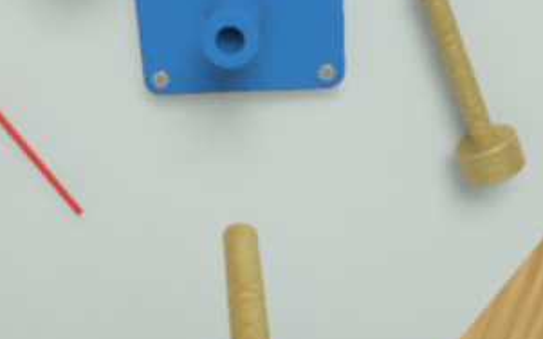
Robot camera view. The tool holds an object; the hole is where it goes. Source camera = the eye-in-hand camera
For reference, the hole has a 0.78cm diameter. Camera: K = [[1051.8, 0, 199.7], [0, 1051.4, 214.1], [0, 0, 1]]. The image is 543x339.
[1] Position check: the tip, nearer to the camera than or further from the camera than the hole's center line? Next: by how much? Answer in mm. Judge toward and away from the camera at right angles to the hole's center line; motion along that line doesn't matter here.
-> further, 12 mm

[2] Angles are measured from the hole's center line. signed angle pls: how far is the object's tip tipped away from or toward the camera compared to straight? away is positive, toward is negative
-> -7°

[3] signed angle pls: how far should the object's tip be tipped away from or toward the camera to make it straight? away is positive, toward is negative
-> +7°

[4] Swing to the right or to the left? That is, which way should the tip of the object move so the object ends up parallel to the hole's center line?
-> right

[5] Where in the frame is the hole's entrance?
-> x=230, y=40

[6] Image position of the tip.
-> x=240, y=236

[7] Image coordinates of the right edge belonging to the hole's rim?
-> x=244, y=43

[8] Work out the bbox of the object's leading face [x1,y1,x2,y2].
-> [222, 222, 257, 250]

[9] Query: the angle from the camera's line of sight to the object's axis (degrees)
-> 37°

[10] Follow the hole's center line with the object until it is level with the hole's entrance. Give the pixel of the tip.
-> x=262, y=92
